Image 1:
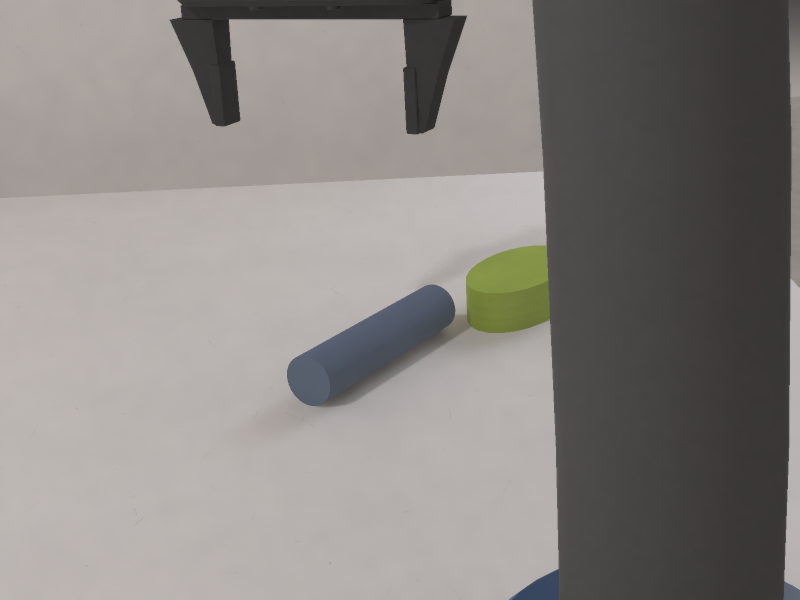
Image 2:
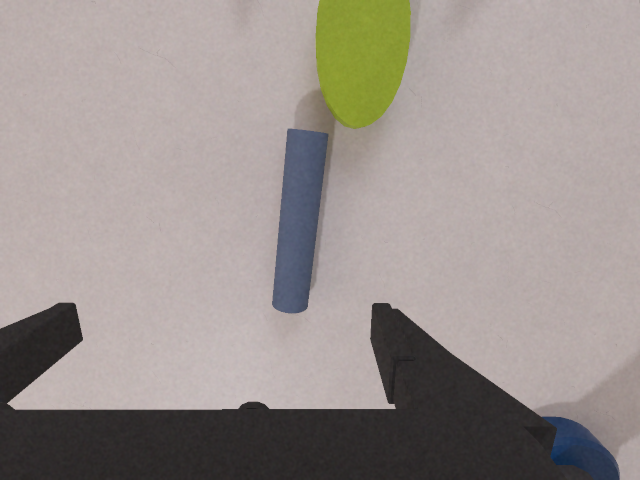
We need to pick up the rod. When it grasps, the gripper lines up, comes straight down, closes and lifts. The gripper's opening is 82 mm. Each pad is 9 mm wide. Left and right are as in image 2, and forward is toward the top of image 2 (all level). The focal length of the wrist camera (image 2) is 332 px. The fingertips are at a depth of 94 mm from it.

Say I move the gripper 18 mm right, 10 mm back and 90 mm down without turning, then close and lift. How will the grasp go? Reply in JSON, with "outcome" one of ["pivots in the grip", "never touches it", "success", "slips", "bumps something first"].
{"outcome": "success"}
